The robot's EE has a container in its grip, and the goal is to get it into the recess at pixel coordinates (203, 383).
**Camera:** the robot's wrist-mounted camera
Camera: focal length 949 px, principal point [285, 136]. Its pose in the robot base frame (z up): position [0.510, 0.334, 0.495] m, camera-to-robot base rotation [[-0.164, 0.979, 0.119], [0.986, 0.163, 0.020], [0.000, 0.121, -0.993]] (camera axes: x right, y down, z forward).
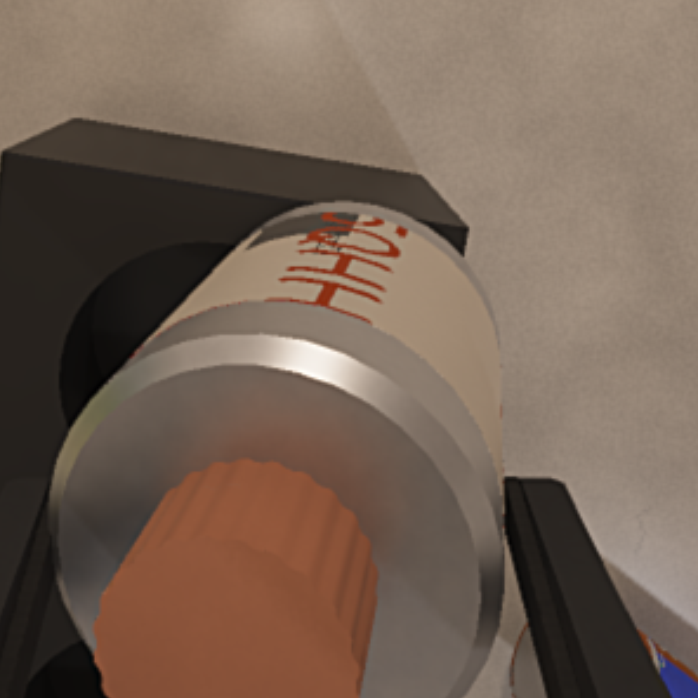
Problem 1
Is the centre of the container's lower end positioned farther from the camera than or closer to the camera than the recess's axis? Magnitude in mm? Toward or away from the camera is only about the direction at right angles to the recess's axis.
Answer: Closer, 8.7 mm

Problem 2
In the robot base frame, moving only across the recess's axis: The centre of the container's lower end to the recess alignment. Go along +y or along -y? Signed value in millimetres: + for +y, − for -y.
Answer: -20.1

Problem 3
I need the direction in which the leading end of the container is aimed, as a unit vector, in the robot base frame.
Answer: [-0.08, 0.20, -0.98]

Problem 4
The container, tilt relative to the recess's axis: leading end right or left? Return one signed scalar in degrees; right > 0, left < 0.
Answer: 12

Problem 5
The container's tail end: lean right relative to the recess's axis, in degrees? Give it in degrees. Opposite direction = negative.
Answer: -12

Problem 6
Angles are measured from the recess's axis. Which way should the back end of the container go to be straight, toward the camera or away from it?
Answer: Toward the camera, by 3°.

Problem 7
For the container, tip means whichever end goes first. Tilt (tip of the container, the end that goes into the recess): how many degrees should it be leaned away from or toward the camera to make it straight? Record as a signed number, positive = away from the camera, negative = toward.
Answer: 3°

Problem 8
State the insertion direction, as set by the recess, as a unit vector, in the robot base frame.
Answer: [0.00, 0.00, -1.00]

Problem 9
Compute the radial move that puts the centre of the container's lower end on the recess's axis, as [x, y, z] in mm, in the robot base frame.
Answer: [11.5, -20.1, 0.0]

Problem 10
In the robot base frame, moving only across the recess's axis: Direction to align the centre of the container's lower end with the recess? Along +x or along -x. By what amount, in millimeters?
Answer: +x, 11.5 mm

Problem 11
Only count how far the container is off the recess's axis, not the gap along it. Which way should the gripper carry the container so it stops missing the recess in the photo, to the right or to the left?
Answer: It should carry it to the left.
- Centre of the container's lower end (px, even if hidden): [349, 341]
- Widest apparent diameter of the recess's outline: 289 px
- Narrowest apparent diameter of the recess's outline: 276 px
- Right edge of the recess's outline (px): [348, 387]
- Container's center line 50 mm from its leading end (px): [272, 536]
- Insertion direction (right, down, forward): [0.00, -0.12, 0.99]
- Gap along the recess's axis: 4.3 mm
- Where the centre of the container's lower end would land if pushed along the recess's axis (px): [347, 332]
